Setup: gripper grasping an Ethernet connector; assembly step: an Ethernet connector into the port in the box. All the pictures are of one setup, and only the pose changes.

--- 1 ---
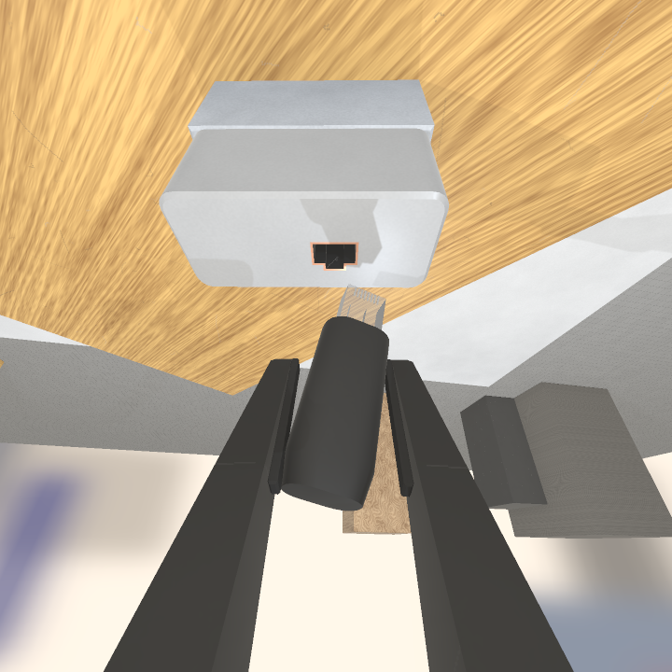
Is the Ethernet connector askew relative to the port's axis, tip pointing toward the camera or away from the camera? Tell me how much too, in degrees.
7 deg away

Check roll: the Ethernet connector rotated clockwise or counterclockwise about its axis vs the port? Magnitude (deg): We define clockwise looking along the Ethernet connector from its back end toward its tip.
19 deg clockwise

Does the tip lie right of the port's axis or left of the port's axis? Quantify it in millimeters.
8.2 mm right
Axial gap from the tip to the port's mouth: 9.3 mm

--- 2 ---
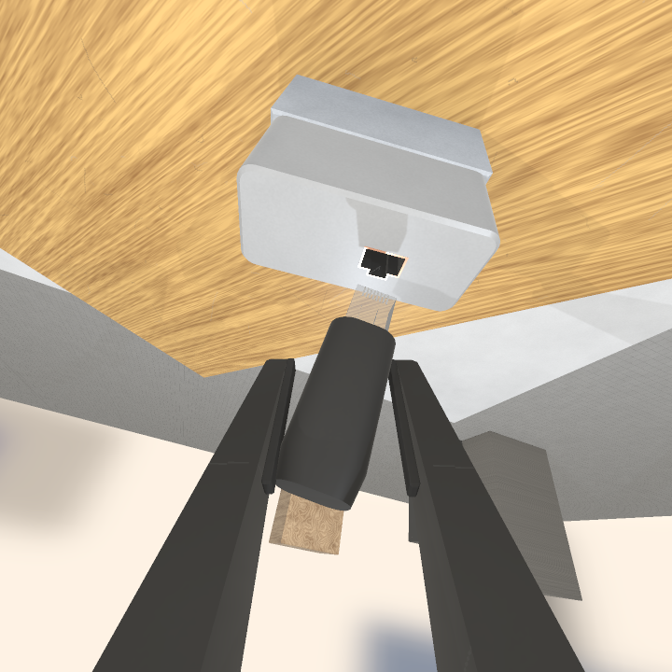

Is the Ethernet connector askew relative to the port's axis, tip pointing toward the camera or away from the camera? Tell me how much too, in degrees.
2 deg away

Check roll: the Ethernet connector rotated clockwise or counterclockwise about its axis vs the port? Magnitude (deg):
0 deg

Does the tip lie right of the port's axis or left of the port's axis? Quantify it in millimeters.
1.4 mm left
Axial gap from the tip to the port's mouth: 12.0 mm

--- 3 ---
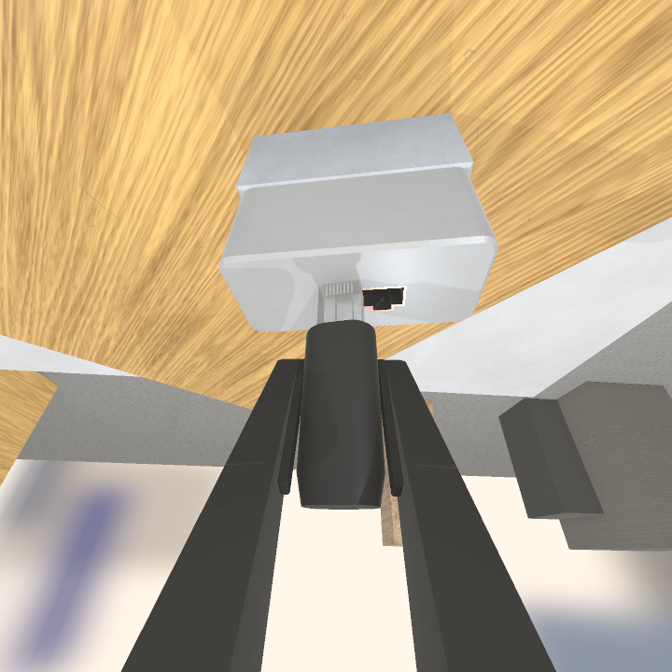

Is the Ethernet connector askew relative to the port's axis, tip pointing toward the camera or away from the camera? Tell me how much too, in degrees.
3 deg toward

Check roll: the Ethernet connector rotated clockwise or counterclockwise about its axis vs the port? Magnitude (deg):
5 deg counterclockwise

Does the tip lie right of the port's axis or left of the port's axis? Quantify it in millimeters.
11.7 mm left
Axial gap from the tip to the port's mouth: 0.4 mm

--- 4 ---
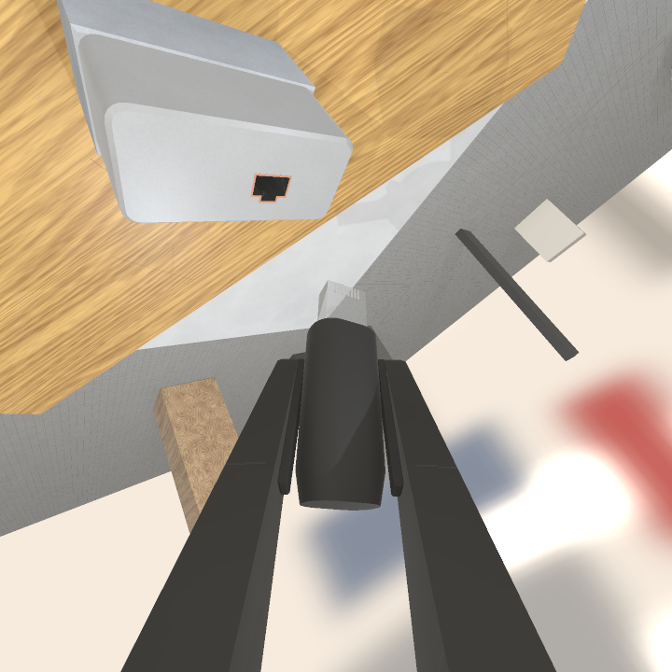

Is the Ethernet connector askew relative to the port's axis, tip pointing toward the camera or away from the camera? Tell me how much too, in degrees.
21 deg away

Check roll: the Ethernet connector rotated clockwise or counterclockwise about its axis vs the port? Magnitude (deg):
2 deg clockwise

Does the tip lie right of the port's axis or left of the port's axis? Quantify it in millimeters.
1.1 mm right
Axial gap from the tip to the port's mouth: 47.7 mm

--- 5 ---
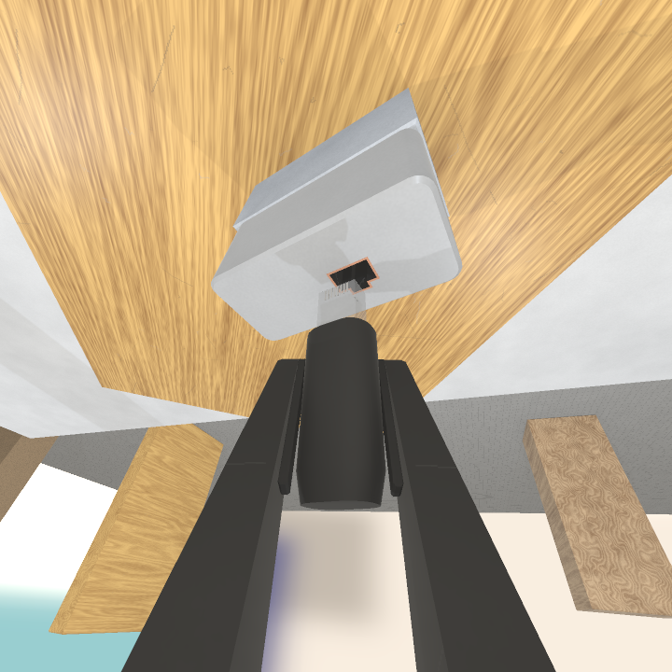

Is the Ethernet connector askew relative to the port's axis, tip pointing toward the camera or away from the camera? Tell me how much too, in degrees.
5 deg toward

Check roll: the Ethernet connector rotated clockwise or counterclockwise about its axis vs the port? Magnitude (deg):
1 deg clockwise

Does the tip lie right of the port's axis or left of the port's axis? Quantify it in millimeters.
2.8 mm left
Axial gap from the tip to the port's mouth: 5.5 mm

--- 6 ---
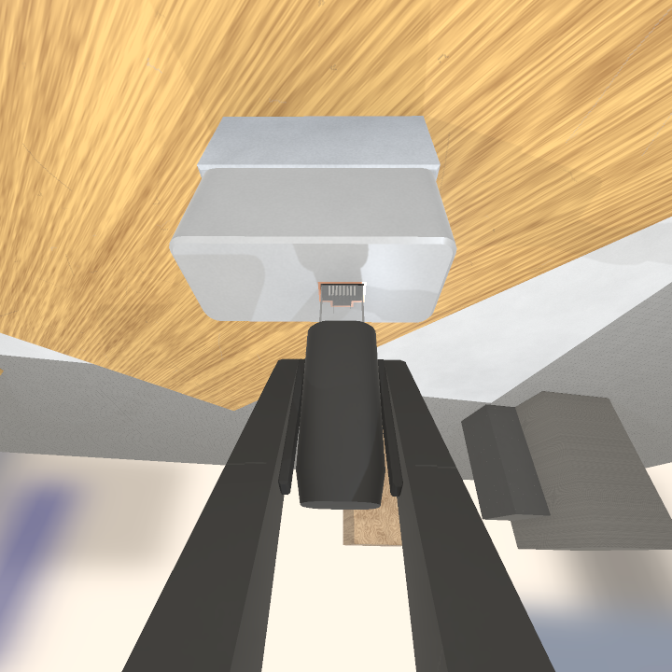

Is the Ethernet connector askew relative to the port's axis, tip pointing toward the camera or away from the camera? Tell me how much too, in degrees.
0 deg

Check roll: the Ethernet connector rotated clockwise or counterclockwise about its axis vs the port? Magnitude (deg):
0 deg

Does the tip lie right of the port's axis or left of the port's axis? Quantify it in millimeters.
0.0 mm
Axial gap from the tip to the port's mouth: 0.2 mm

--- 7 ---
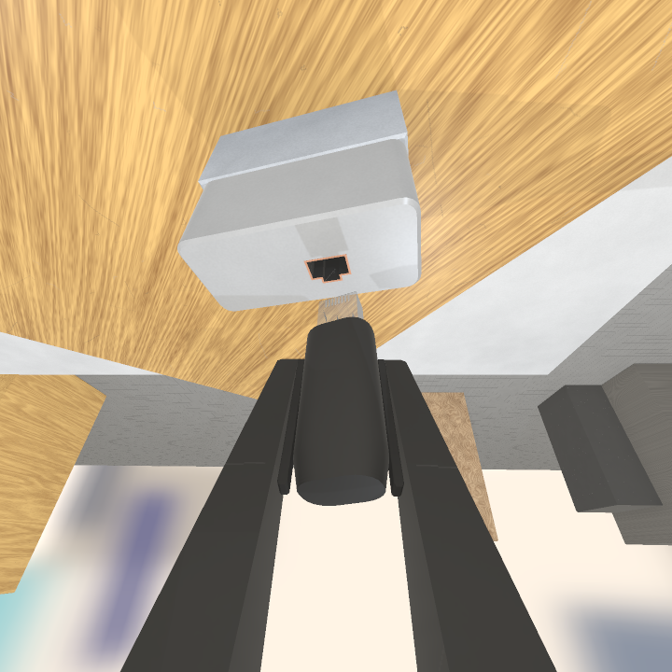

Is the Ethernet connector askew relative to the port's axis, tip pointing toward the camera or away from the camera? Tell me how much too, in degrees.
13 deg away

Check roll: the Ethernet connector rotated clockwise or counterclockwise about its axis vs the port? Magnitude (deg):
7 deg counterclockwise

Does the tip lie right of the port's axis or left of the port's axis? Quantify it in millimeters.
4.3 mm right
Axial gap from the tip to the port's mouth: 12.8 mm

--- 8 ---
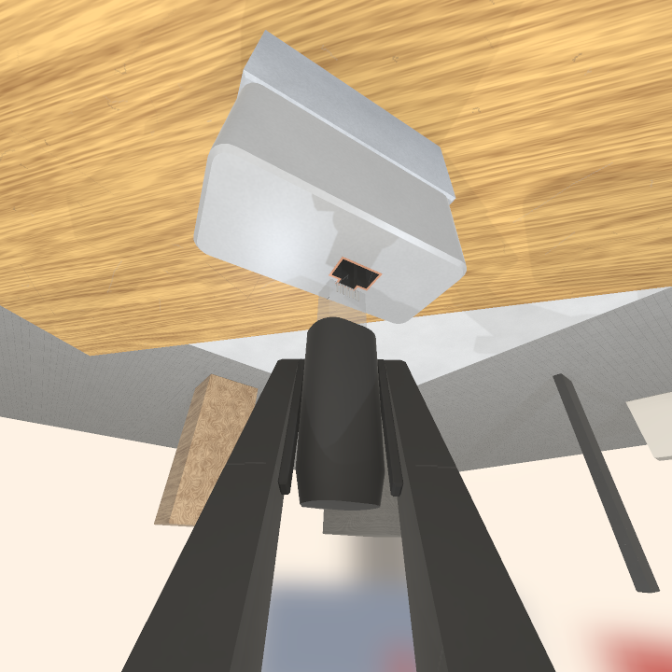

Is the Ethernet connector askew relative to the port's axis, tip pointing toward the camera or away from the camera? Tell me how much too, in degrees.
1 deg away

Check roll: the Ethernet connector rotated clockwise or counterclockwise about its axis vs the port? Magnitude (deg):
3 deg clockwise

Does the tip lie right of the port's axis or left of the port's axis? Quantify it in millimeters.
3.8 mm left
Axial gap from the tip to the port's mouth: 5.9 mm
